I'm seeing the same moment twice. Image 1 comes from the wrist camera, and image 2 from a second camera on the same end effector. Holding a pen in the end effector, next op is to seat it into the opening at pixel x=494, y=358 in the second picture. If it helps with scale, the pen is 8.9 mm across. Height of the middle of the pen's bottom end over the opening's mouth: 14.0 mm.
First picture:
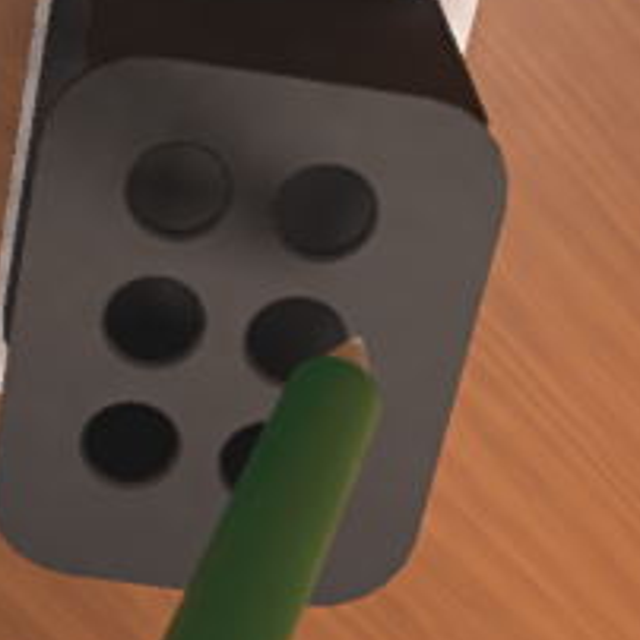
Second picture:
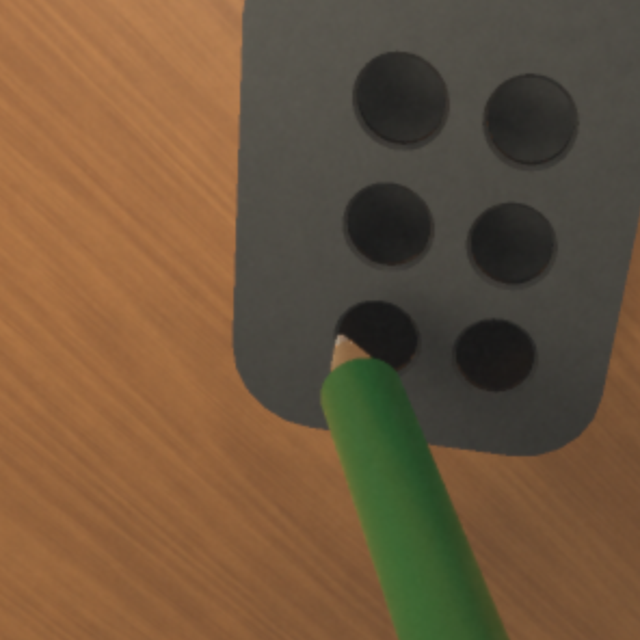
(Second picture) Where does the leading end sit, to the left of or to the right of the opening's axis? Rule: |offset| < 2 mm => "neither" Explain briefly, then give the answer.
Leading end at (340, 338), opening at (494, 358)
Gap along the axis ≈ 14.0 mm
Pushed straight in, it lands at (353, 287)
Its miss has a component of 150.1 px left
Scale that way ≈ 8.15 px/mm
Offset = 150.1 / 8.15 = 18.4 mm
Answer: left
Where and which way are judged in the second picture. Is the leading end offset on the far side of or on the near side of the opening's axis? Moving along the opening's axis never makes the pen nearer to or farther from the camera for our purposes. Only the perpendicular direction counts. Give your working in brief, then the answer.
The second picture: leading end at (340, 338), opening at (494, 358)
The first picture: leading end at (358, 340), opening at (178, 192)
Let g be the gap along the axis, d the offset away from the second picture's camera, and s the offset to the right in the second picture
s ≈ -18.4 mm
In the second picture it looks -1.0 mm out along the axis: 0.44 g + 0.89 d + 0.1 s = -1.0
In the first picture it looks 15.4 mm out along the axis: 0.4 g - 0.88 d - 0.25 s = 15.4
Solving: g = 13.9 mm, d = -5.9 mm
Answer: near side
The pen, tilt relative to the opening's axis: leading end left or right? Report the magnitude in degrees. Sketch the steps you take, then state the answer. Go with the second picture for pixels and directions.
Leading end at (340, 338)
50 mm back along its center line: (437, 596)
If it were straight, that would be at (276, 592)
The difference has a component of 159.6 px right
At about 11.51 px/mm, that's 159.6 / 11.51 = 13.9 mm
Its tail end leans asin(13.9 / 50) = 16° that way, so its leading end points left
Answer: left, 16 deg
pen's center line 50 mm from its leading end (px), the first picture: (242, 607)
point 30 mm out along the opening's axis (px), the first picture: (188, 328)
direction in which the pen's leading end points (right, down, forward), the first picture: [0.27, -0.44, 0.86]
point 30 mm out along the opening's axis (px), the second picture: (486, 482)
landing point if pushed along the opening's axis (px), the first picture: (344, 277)
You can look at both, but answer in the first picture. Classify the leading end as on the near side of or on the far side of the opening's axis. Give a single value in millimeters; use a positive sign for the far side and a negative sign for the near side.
12.1
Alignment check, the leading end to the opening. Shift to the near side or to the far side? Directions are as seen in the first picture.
near side
